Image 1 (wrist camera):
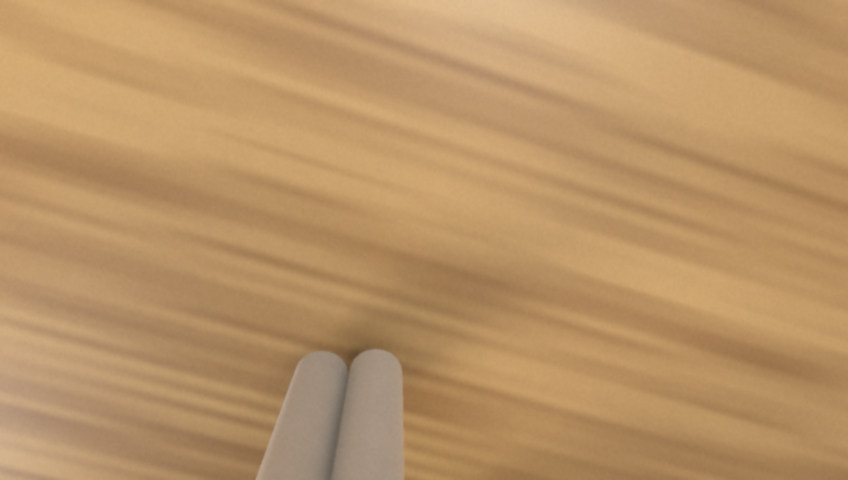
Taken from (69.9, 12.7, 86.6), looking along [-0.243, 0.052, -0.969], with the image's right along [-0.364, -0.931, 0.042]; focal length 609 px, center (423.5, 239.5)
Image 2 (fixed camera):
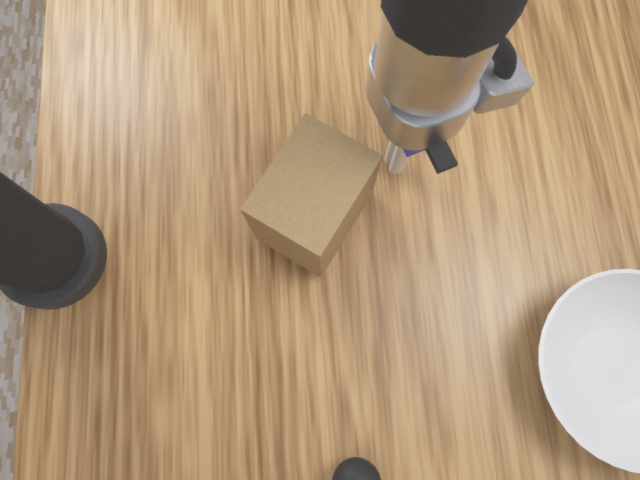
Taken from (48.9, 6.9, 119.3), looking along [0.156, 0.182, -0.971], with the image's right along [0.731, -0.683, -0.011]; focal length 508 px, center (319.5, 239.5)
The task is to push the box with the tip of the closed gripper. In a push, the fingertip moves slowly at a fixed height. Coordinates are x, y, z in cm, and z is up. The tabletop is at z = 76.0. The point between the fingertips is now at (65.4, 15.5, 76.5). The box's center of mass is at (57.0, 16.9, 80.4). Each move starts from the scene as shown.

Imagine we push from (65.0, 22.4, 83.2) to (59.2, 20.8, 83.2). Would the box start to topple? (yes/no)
no

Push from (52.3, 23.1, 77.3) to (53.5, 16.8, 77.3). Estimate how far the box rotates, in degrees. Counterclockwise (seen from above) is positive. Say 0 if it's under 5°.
36
